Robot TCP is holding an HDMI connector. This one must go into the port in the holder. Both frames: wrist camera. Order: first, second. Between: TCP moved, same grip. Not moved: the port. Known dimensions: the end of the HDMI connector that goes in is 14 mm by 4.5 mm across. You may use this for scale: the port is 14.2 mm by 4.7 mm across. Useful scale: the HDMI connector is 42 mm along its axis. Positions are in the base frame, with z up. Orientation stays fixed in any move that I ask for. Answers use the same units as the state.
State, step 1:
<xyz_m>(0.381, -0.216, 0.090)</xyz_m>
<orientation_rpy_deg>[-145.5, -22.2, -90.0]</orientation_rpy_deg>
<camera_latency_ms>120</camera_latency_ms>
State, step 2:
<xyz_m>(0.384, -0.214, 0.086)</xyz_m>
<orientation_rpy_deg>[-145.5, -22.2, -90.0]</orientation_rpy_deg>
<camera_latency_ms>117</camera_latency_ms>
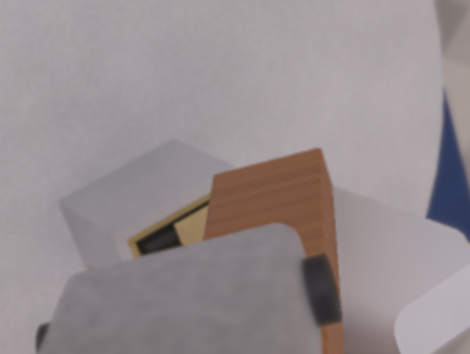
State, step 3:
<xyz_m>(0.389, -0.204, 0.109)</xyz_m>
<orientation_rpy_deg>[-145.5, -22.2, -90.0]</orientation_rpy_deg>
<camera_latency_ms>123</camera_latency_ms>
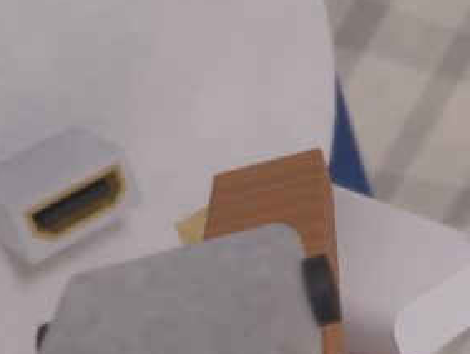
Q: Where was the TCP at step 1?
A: (0.381, -0.216, 0.090)
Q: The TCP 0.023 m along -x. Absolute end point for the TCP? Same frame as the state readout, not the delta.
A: (0.366, -0.204, 0.109)
